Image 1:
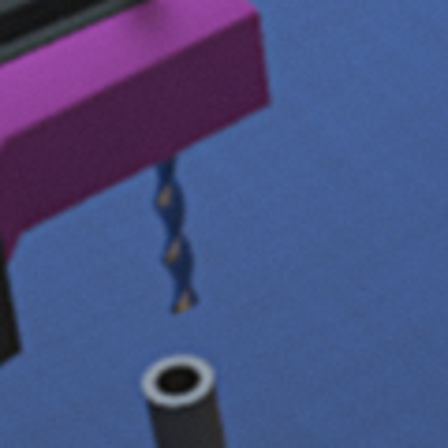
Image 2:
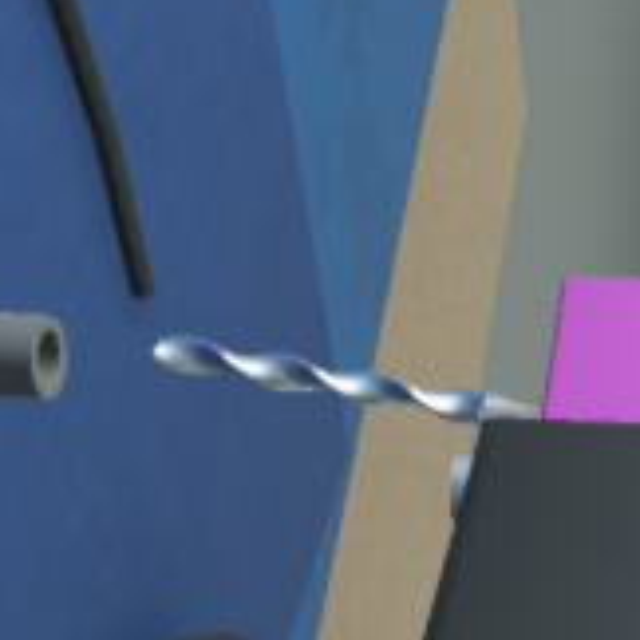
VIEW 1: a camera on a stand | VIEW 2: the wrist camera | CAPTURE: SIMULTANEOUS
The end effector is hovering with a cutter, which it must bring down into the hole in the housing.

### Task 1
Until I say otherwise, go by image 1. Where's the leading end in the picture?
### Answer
[184, 305]
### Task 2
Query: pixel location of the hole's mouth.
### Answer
[177, 380]
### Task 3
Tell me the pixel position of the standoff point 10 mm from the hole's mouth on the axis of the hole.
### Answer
[164, 312]
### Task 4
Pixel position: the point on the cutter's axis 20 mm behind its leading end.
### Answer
[165, 180]
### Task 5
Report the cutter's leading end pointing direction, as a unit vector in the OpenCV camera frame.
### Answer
[-0.03, 0.63, 0.78]
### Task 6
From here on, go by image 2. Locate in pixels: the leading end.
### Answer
[160, 349]
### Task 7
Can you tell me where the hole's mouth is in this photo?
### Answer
[49, 357]
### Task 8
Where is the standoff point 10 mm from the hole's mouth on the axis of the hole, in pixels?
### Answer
[157, 364]
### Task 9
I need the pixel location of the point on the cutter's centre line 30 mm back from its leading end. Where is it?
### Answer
[481, 410]
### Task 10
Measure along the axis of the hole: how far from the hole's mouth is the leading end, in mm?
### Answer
9.6 mm
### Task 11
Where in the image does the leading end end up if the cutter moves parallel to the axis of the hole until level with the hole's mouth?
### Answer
[58, 342]
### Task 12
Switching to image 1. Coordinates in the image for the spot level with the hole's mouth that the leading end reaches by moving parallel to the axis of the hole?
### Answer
[196, 371]
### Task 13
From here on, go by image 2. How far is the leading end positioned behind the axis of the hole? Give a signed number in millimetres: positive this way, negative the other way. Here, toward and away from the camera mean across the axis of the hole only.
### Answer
1.9
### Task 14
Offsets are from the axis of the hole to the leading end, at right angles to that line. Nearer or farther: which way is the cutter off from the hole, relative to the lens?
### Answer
Farther
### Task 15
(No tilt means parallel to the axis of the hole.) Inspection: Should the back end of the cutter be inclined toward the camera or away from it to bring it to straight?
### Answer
The back end should be inclined 4° toward the camera.
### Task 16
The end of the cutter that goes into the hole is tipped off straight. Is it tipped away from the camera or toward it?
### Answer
toward
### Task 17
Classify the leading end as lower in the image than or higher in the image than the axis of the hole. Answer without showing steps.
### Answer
higher
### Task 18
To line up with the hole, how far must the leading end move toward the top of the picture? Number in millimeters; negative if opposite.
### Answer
-1.4
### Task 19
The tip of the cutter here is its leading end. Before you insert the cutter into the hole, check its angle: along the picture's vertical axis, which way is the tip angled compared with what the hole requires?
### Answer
Up
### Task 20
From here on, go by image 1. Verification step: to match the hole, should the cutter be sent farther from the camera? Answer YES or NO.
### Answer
NO
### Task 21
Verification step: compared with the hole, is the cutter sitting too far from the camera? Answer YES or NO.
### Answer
YES
